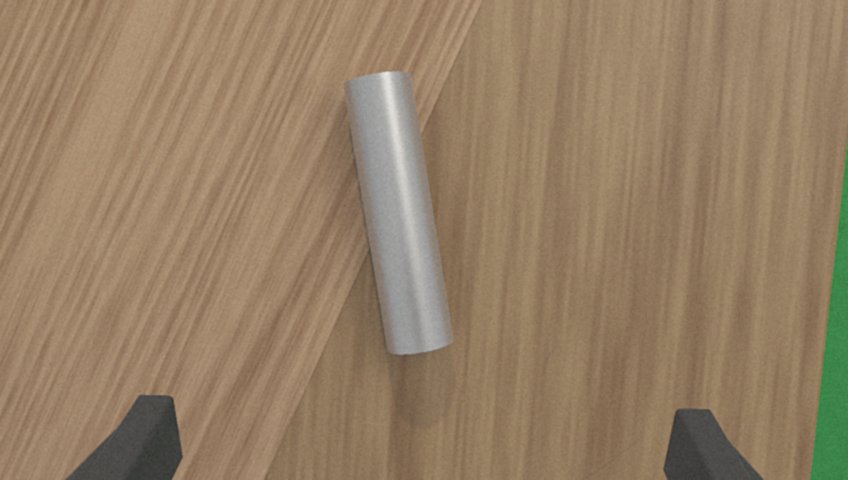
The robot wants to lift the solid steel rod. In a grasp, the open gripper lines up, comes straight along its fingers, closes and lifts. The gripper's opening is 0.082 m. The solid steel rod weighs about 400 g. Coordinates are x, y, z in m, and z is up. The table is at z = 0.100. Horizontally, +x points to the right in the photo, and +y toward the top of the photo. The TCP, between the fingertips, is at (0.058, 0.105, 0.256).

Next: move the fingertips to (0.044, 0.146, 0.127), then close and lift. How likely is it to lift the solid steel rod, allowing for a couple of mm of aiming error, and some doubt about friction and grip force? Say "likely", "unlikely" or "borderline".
unlikely

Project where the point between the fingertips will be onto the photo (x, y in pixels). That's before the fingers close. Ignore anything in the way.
(386, 191)

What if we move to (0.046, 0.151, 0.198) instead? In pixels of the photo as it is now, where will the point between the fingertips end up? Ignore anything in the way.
(376, 168)
